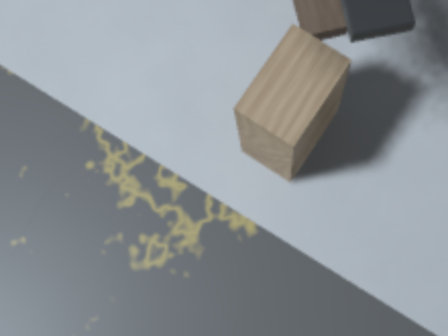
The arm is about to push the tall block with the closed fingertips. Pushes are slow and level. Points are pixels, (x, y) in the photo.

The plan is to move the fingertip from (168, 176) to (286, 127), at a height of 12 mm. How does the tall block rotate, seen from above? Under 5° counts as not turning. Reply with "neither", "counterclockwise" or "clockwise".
neither
